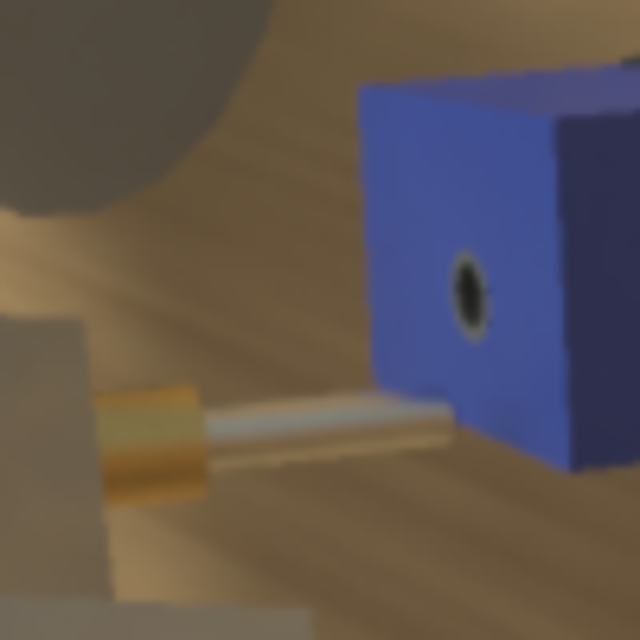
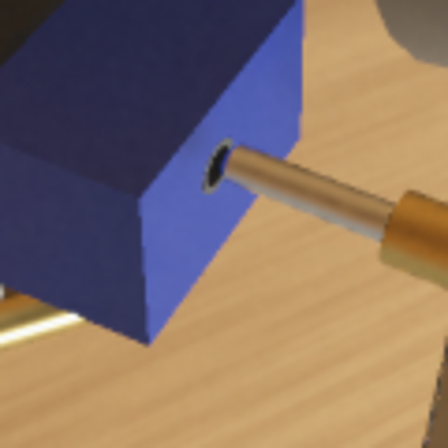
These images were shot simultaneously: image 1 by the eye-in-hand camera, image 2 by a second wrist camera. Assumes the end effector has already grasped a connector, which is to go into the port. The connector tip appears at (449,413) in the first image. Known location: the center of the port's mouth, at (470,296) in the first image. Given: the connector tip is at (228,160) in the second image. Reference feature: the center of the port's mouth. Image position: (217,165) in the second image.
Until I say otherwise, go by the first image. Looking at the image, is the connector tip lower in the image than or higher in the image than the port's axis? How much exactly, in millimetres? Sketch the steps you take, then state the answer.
Tip at (449,413), port at (470,296)
Gap along the axis ≈ 3.8 mm
Pushed straight in, it lands at (502,407)
Its miss has a component of 113.9 px toward the bottom of the picture
Scale that way ≈ 15.04 px/mm
Offset = 113.9 / 15.04 = 7.6 mm
So: 7.6 mm lower
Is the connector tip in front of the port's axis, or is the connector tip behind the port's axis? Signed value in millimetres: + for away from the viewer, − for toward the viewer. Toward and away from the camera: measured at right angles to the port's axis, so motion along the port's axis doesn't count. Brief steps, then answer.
The first image: tip at (449,413), port at (470,296)
The second image: tip at (228,160), port at (217,165)
Let g be the gap along the axis, d the offset away from the first image's camera, and s the offset downward in the first image
s ≈ 7.6 mm
In the first image it looks 2.3 mm out along the axis: 0.92 g + 0.4 d - 0.01 s = 2.3
In the second image it looks -0.9 mm across the axis (down is positive): -0.9 d - 0.44 s = -0.9
Solving: g = 3.8 mm, d = -2.7 mm
So: -2.7
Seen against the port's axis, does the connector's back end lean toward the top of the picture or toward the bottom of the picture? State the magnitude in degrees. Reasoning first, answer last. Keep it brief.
Tip at (449,413)
20 mm back along its center line: (161,443)
If it were straight, that would be at (161,446)
The difference has a component of 2.6 px toward the top of the picture
At about 15.77 px/mm, that's 2.6 / 15.77 = 0.2 mm
Its back end leans asin(0.2 / 20) = 1° that way, so its tip points toward the bottom of the picture
So: 1° up
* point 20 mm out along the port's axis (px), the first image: (190,325)
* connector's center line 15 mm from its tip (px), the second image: (368,215)
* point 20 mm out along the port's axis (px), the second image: (395,235)
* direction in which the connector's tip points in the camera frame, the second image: [-0.92, -0.32, 0.22]
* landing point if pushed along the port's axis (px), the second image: (194,147)
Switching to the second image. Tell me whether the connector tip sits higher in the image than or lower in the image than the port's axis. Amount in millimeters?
0.9 mm higher
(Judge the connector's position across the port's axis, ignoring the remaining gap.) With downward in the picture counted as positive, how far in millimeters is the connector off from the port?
-0.9 mm
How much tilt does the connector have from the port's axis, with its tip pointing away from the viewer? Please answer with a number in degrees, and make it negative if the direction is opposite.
0
